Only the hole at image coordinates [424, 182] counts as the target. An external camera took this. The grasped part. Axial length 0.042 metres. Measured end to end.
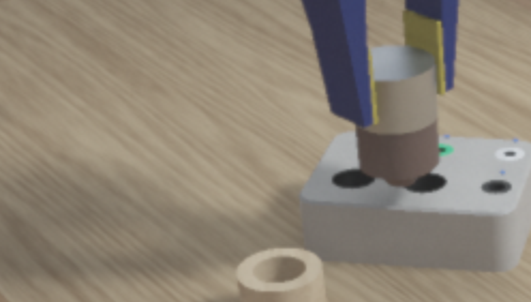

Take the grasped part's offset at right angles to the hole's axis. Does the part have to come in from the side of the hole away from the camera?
No
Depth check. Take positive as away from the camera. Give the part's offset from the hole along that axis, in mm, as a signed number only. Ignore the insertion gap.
-8.1
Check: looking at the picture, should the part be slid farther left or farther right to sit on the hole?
Farther right
